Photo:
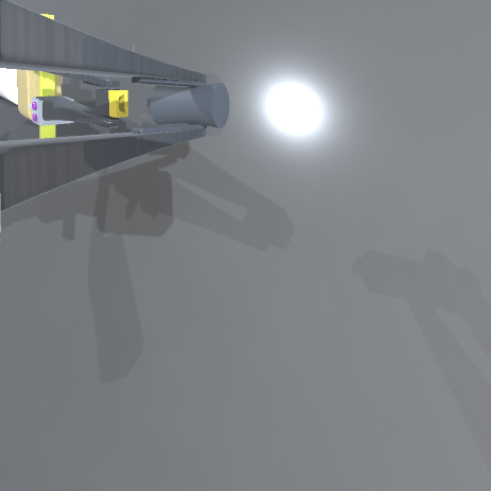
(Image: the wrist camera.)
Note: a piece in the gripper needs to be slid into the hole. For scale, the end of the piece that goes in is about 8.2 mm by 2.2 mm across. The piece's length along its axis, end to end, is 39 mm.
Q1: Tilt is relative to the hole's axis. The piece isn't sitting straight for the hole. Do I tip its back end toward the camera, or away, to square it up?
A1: Toward
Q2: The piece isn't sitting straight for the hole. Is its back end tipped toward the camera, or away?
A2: Away
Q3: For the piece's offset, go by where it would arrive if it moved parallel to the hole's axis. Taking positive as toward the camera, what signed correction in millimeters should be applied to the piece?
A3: -3.3 mm
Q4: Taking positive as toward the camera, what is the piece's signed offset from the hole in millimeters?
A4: +3.3 mm
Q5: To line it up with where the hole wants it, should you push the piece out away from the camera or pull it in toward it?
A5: Push out
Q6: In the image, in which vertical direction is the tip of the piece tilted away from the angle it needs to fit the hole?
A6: Down
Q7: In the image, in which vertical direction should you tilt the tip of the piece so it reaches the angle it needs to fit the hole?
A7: Up
